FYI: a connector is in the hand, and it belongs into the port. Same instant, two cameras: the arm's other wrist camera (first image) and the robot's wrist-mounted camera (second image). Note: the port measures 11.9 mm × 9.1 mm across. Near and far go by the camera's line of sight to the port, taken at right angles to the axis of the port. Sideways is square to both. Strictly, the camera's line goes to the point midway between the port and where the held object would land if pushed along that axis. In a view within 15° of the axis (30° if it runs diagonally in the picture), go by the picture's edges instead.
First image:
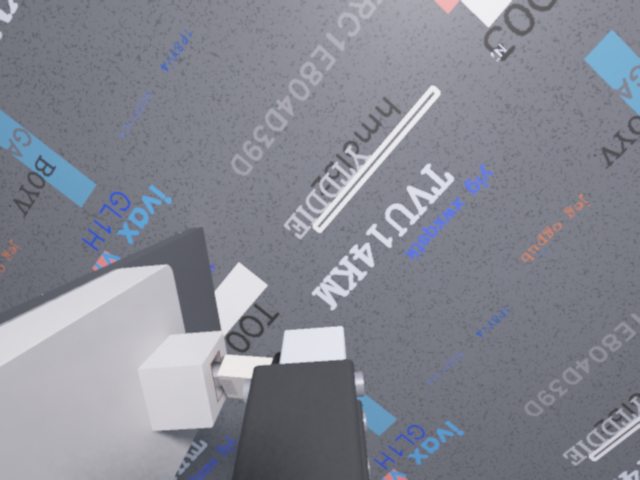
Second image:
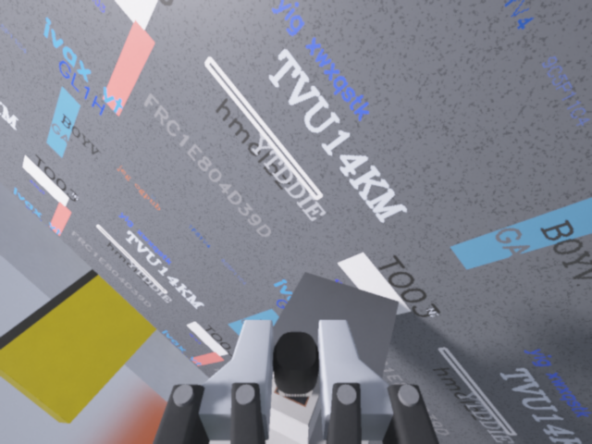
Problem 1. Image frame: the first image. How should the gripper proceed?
Tilt the connector's back end 8 deg toward the top of the picture and 4 deg away from the viewer, pivoting on its tip. Turn it 24 deg clockwise, as seen from its back end. Move the connector 1 mm toward the viewer. Then push it straight in.
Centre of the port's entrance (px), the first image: (218, 375)
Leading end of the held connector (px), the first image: (226, 376)
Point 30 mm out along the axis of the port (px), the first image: (318, 368)
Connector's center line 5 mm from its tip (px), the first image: (241, 377)
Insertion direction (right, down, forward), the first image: [-0.99, 0.09, 0.07]
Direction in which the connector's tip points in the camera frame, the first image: [-0.98, -0.01, 0.18]
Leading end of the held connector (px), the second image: (295, 386)
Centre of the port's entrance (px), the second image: (293, 389)
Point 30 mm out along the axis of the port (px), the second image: (293, 343)
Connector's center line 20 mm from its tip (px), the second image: (295, 365)
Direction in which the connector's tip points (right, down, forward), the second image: [-0.01, 0.71, 0.71]
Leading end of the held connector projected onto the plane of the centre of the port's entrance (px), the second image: (295, 389)
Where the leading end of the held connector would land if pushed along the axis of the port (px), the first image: (219, 376)
